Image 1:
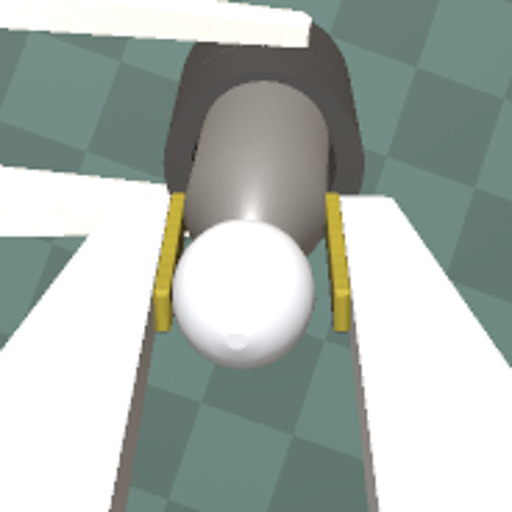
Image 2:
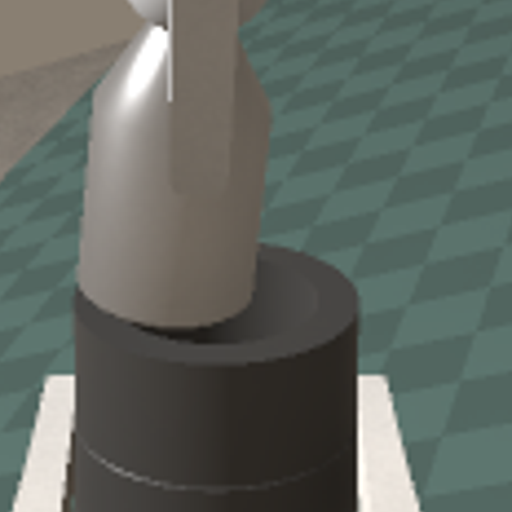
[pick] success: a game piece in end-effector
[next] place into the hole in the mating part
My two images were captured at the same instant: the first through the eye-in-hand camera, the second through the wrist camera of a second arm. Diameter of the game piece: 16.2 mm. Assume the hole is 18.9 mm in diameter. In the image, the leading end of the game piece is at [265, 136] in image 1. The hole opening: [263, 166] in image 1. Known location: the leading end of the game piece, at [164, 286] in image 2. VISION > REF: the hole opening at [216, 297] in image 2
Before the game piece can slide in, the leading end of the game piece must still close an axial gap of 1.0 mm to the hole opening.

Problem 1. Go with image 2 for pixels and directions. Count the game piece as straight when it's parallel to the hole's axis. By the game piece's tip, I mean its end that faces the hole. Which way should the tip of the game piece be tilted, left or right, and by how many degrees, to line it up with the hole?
Right, 6 degrees
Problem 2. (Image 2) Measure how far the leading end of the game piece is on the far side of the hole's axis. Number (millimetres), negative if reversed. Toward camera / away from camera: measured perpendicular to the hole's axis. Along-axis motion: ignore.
0.1
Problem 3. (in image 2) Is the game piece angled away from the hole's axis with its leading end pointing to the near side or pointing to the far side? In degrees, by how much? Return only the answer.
4 degrees to the far side
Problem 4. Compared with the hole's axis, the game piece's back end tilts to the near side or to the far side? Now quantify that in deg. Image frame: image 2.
4 degrees to the near side
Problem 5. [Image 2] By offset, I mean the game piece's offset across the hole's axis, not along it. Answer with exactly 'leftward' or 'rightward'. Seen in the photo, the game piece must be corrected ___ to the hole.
rightward
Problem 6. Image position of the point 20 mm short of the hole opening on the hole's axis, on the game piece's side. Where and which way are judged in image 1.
[262, 244]
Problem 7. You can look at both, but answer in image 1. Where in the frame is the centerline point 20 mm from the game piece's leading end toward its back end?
[252, 225]
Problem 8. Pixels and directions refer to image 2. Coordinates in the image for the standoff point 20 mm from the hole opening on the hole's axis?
[216, 87]
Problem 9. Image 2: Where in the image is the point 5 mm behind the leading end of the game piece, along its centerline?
[169, 236]
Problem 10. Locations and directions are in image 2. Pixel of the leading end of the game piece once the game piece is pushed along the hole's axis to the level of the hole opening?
[164, 296]
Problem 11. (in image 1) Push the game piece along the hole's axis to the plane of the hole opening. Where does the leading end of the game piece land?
[265, 132]
